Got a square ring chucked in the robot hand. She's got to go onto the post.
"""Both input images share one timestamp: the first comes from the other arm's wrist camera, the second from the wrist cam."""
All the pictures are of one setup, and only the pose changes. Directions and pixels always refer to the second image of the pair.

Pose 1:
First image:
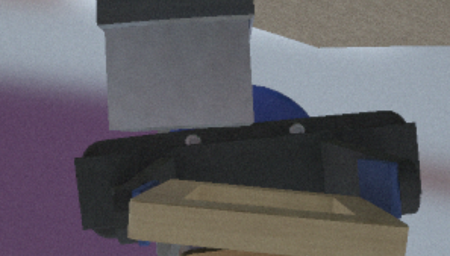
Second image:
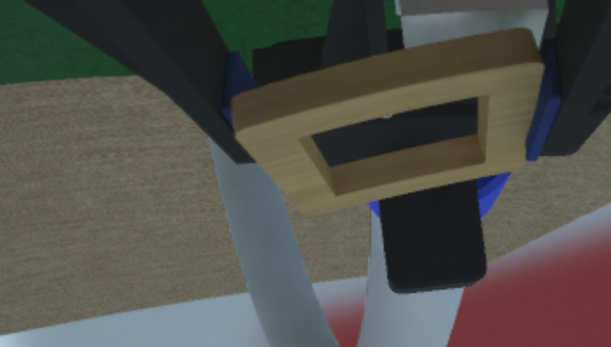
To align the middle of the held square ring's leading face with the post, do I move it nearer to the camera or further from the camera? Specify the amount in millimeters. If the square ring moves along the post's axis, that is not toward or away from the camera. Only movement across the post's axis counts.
Further, 2.0 mm

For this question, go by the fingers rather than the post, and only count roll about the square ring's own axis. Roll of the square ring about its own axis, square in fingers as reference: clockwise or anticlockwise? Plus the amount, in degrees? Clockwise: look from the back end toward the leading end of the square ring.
Anticlockwise, 3 degrees
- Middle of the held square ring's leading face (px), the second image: (394, 118)

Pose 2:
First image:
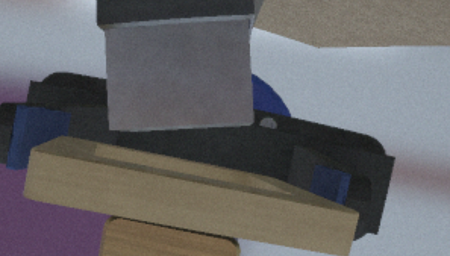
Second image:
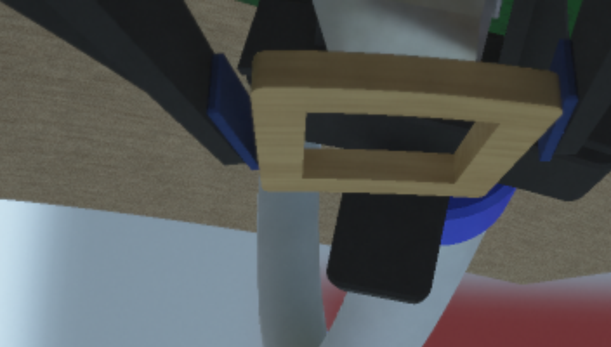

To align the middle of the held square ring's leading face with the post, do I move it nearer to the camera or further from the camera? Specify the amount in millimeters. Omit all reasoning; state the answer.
Nearer, 13.3 mm

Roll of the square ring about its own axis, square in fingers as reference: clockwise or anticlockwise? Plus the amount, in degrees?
Clockwise, 12 degrees
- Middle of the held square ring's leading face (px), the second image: (390, 118)
